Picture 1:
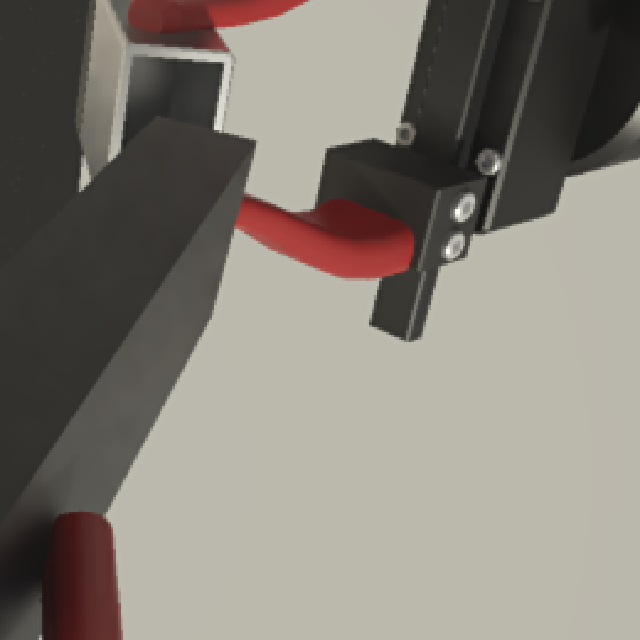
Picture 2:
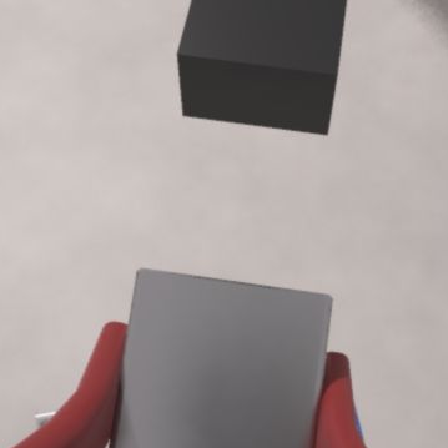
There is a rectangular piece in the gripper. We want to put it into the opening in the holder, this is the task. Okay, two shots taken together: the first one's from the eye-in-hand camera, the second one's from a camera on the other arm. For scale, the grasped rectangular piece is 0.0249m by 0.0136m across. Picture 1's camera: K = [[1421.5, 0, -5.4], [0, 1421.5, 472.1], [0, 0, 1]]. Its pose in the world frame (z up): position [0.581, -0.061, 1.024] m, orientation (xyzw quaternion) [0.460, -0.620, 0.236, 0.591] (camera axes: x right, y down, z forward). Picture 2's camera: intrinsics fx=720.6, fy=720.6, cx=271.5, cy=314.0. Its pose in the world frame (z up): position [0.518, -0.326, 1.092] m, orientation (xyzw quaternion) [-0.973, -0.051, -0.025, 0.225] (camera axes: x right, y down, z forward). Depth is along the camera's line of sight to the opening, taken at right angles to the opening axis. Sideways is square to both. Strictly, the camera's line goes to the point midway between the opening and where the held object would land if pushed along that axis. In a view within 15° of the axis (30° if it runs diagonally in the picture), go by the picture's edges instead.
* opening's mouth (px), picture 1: [166, 141]
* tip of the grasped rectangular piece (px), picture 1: [184, 218]
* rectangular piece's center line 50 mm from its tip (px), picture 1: [93, 347]
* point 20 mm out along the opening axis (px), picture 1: [185, 183]
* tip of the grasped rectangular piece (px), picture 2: [256, 96]
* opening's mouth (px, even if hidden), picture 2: [234, 290]
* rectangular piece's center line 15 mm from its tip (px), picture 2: [268, 31]
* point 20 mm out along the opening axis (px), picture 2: [252, 165]
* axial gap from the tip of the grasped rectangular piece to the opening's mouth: 31.9 mm
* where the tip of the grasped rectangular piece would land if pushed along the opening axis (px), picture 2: [228, 291]
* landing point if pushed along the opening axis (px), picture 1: [155, 146]

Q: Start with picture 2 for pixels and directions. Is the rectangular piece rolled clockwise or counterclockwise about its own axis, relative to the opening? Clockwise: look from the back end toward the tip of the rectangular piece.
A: clockwise

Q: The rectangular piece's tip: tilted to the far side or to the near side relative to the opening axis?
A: near side

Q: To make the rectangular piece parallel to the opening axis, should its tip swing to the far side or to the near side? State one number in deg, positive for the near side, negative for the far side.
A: -20

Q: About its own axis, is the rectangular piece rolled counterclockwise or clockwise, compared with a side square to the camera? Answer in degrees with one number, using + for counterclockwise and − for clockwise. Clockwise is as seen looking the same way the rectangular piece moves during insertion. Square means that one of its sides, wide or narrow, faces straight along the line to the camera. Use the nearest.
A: -7

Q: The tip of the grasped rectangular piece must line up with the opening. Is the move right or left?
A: right

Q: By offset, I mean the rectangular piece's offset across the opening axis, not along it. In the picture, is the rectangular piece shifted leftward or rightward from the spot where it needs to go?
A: It's shifted leftward.

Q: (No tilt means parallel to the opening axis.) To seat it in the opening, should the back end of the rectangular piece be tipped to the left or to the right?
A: left

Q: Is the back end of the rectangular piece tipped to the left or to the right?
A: right

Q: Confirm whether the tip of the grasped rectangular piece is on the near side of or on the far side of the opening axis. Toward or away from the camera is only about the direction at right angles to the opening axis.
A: far side

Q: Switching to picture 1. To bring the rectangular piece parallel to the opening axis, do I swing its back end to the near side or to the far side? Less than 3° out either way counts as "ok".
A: far side
